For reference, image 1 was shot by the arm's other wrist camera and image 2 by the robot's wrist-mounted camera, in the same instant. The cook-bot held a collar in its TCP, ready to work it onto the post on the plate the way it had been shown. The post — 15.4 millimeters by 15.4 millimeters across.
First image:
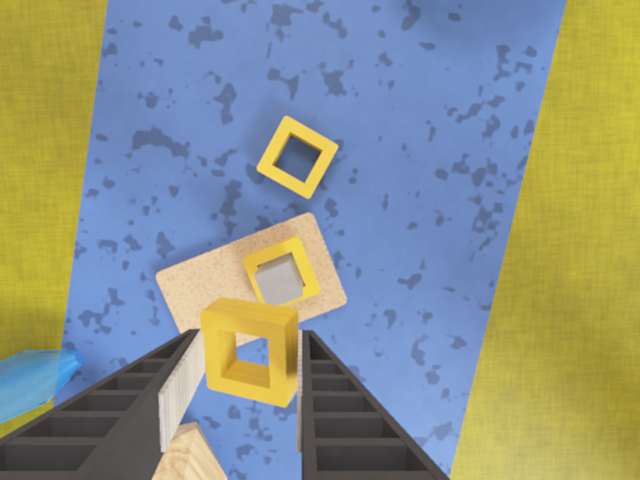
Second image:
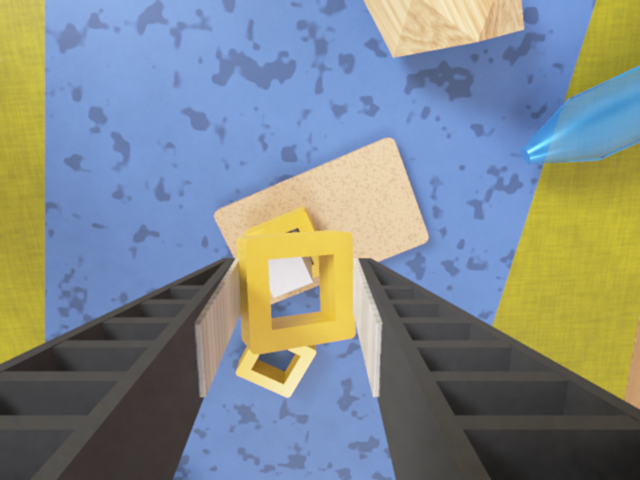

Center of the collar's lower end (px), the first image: (259, 341)
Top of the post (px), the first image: (278, 285)
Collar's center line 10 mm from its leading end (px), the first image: (243, 358)
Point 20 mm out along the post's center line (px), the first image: (274, 298)
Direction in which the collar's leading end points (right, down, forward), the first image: [0.35, -0.28, 0.89]
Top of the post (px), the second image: (284, 271)
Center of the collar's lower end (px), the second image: (290, 284)
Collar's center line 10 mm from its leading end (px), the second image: (303, 291)
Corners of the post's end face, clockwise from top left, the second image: (256, 261), (295, 244), (312, 282), (274, 297)
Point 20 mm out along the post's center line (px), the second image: (281, 293)
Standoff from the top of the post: 36.7 mm
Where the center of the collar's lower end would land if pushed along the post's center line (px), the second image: (293, 245)
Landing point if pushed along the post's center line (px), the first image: (269, 309)
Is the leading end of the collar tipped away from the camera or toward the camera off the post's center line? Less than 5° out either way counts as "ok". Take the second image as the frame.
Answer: Away
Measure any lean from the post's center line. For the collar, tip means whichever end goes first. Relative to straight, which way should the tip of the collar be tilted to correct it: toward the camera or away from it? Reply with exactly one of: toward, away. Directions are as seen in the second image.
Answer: toward
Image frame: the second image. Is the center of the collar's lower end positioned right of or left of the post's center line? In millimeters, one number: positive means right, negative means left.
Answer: 2.1
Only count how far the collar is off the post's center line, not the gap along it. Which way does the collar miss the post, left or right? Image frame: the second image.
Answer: right
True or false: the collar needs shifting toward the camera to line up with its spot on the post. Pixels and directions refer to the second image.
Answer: False
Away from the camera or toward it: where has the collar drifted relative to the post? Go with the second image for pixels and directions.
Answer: Toward it
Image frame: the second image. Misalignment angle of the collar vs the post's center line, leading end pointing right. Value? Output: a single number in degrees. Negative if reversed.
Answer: -19
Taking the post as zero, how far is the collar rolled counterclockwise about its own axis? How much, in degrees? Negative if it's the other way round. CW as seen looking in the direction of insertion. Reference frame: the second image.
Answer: -23
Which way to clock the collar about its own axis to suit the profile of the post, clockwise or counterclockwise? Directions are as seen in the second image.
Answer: Counterclockwise
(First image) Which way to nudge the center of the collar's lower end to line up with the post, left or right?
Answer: Right
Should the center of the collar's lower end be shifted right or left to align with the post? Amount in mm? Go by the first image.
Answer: 3.6 mm right
